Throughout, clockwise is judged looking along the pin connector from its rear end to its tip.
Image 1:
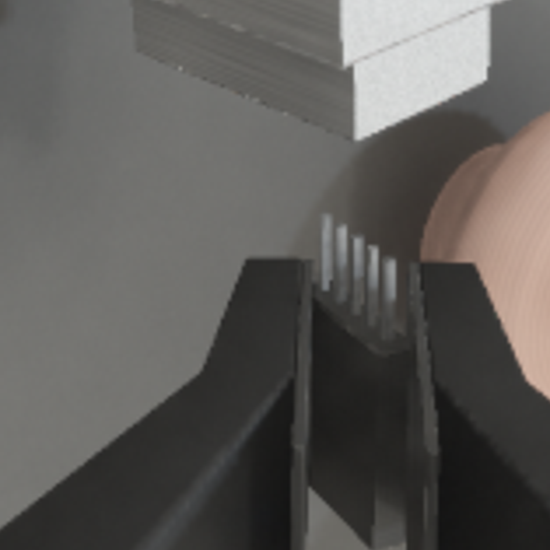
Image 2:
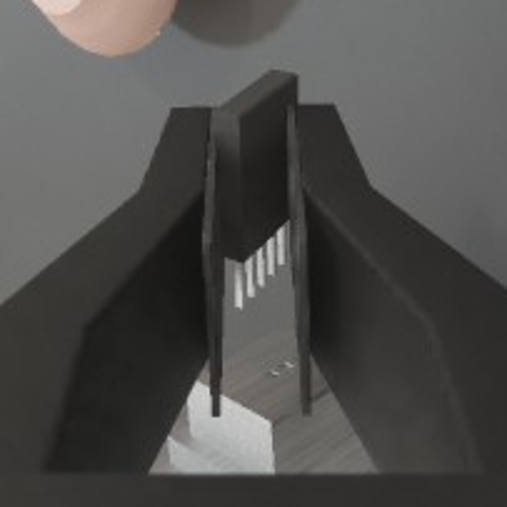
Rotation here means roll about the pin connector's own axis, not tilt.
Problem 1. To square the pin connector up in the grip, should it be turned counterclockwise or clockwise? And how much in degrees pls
29.7 degrees counterclockwise

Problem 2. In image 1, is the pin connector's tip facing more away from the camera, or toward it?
toward
